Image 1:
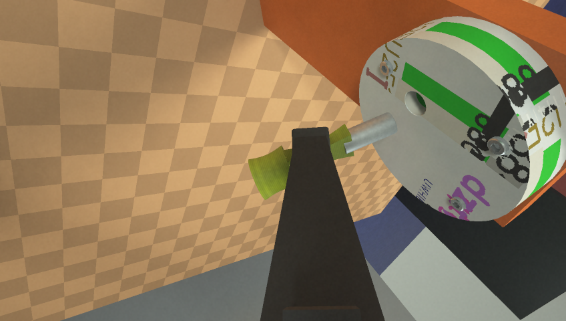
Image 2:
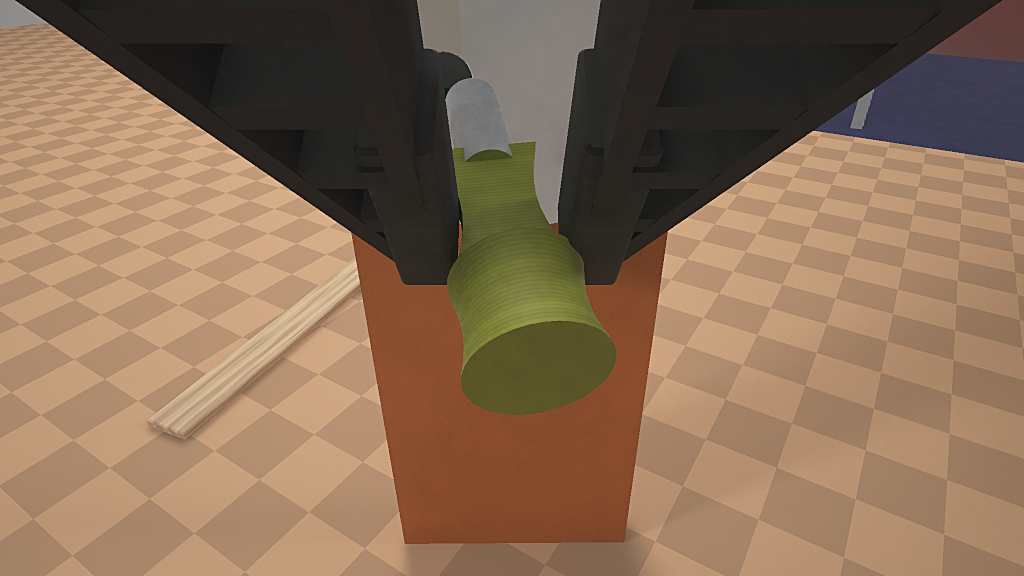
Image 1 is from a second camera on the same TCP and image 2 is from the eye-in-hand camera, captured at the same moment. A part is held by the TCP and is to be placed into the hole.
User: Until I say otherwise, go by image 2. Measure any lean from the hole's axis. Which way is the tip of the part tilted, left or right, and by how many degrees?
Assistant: Left, 10 degrees

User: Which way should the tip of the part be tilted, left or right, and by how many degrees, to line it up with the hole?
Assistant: Right, 10 degrees

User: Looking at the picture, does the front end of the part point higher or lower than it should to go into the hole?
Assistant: higher

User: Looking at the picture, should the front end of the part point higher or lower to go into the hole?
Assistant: lower

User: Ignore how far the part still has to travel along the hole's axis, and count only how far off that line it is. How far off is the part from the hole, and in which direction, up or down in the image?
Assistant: 1 mm down

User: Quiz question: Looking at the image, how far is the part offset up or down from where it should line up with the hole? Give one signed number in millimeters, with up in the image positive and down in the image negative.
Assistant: -1 mm

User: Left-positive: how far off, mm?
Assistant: -5 mm
